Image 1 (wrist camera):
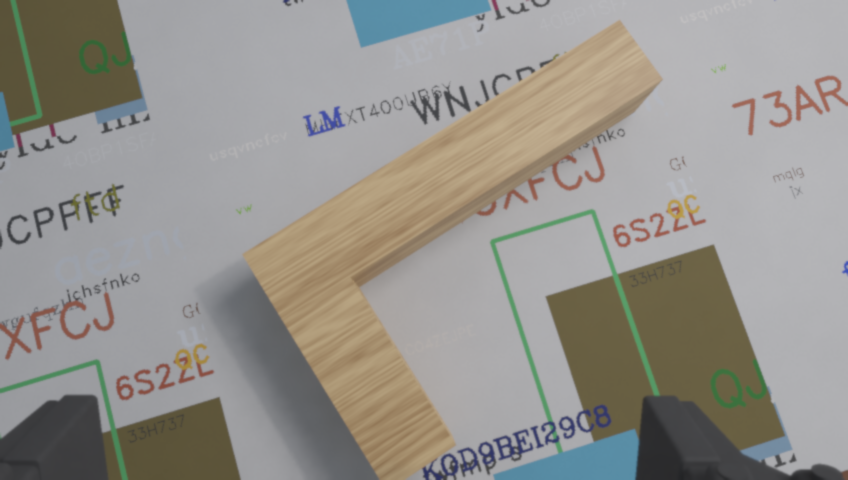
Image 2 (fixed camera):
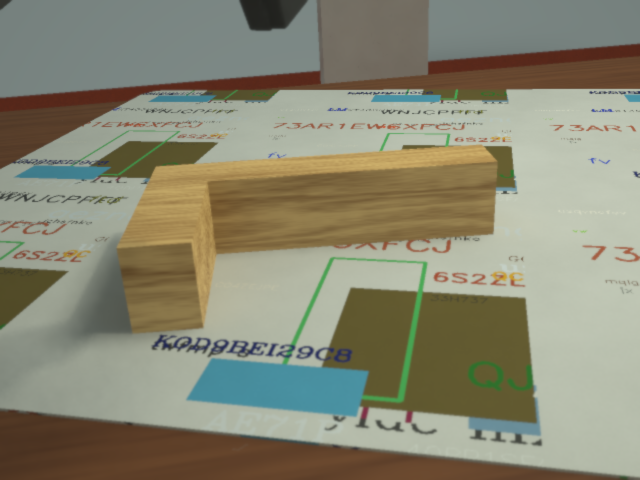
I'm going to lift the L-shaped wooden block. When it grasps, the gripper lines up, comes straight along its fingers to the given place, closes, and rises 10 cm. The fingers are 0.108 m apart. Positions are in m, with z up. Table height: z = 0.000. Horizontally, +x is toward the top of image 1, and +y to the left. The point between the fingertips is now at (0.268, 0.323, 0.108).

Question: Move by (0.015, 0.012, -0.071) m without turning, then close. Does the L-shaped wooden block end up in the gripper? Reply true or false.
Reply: false

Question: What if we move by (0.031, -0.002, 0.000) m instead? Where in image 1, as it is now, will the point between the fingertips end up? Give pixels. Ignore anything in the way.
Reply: (380, 295)

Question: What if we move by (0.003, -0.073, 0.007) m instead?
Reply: (745, 439)

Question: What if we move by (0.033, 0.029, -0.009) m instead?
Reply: (246, 290)
